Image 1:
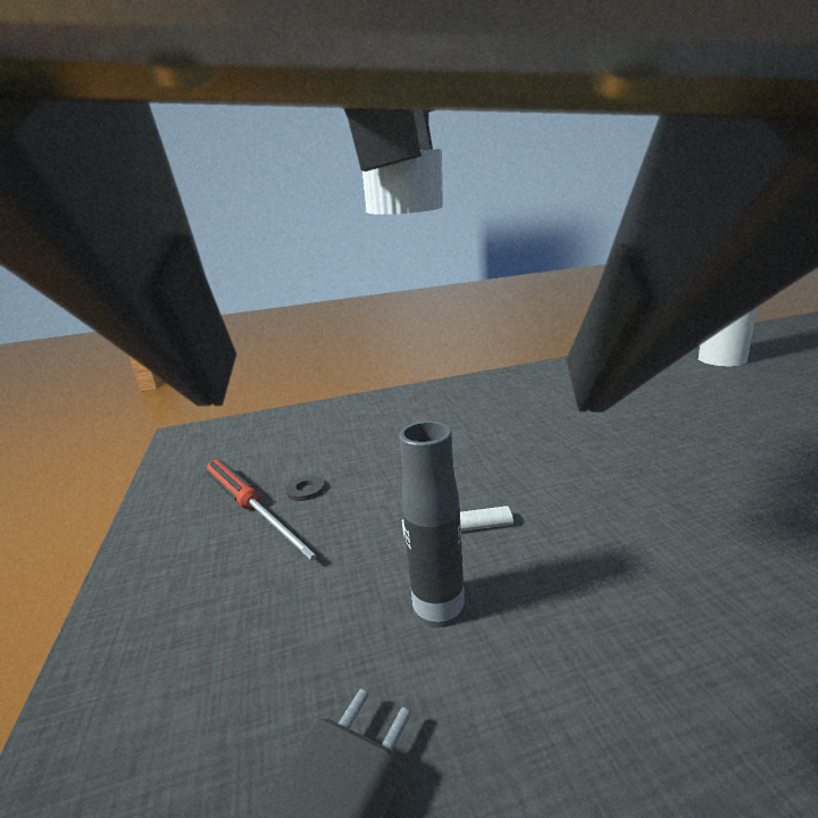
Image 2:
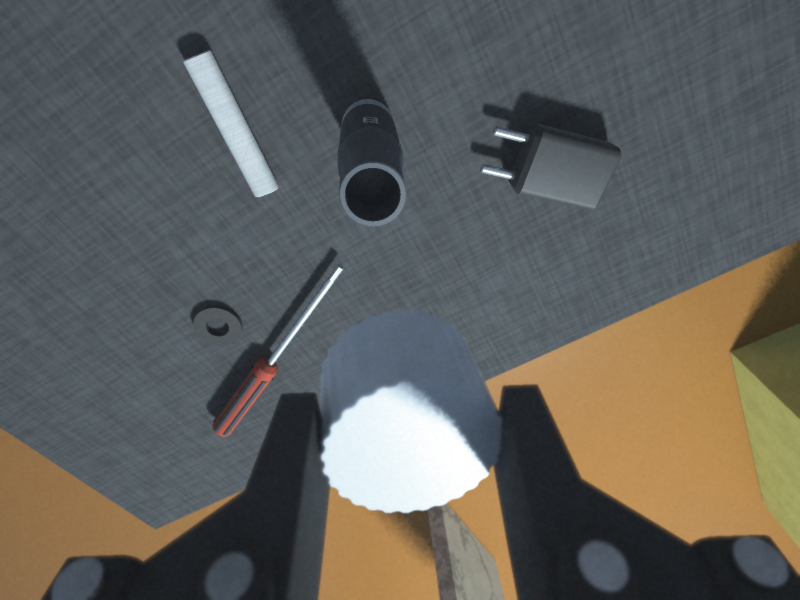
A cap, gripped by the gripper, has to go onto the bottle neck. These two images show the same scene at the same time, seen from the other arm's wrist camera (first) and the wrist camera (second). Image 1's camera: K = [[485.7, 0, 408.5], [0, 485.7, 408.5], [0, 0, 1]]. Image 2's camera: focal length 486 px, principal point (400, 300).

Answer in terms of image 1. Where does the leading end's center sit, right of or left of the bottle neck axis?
Left
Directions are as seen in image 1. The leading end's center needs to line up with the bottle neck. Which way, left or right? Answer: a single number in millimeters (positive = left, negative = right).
-1.1
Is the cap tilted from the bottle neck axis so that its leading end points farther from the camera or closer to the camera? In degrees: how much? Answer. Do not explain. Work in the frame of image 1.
Farther, 4.7°
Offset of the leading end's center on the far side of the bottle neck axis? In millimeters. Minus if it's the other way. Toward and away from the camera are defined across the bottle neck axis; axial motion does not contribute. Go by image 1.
-2.0
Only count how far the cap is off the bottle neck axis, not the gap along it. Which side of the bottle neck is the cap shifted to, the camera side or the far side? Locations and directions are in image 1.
The camera side, 2.0 mm.
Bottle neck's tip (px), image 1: (425, 431)
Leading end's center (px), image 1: (404, 209)
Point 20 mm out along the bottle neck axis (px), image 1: (421, 387)
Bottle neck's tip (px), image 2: (372, 195)
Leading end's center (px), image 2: (397, 374)
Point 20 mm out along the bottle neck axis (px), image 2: (374, 219)
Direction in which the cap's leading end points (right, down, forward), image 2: [-0.15, -0.50, 0.85]
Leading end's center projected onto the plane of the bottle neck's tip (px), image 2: (379, 196)
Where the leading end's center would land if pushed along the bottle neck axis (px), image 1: (422, 434)
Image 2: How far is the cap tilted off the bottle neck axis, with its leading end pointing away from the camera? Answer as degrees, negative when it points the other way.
1.8
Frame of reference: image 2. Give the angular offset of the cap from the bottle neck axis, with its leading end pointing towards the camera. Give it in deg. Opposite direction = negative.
-1.8
